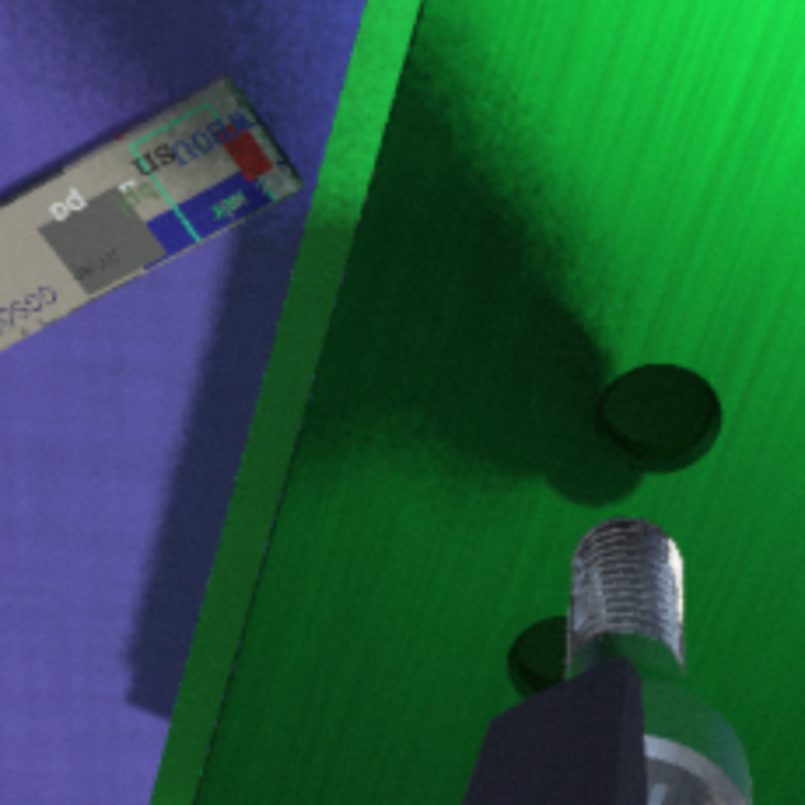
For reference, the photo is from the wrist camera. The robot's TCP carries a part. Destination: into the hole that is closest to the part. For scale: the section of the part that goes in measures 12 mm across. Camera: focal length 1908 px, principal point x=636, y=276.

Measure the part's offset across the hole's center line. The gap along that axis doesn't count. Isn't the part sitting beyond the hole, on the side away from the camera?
Yes
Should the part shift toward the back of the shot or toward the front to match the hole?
Toward the front
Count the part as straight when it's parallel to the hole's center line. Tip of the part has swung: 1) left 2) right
2
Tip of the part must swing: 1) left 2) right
1
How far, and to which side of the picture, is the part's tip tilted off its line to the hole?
2° to the right
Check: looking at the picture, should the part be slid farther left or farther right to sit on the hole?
Farther right
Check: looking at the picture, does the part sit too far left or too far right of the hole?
Too far left
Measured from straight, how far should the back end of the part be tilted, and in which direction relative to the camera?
5°, away from the camera
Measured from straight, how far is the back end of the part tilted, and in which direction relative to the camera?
5°, toward the camera
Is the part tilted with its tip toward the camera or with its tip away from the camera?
It's tilted 5° with its tip away from the camera.
